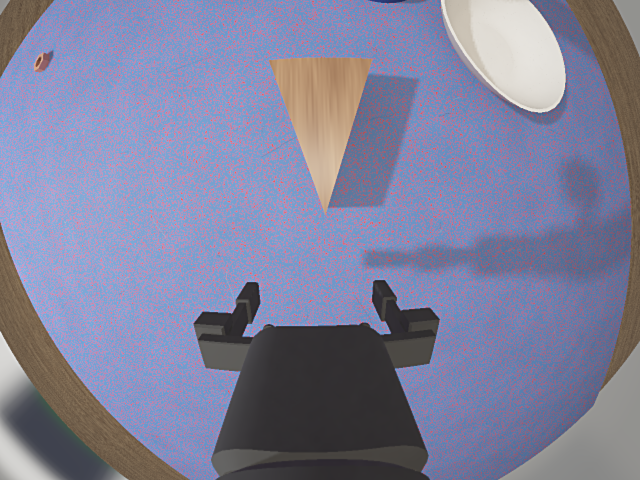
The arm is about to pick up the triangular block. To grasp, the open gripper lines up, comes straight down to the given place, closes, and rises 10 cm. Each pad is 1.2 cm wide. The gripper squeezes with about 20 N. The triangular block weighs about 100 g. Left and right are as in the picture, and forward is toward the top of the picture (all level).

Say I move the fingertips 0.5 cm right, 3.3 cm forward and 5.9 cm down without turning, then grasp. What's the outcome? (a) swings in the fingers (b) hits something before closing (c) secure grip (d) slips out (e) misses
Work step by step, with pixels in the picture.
Open fingertips: (278, 222) and (364, 221)
Their height above the table: 1.2 cm
Way in: clear.
Between the pads: nothing. They close 0.4 cm to the side of it.
Answer: e

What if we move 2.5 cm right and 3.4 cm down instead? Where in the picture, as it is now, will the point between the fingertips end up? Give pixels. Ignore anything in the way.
(350, 272)
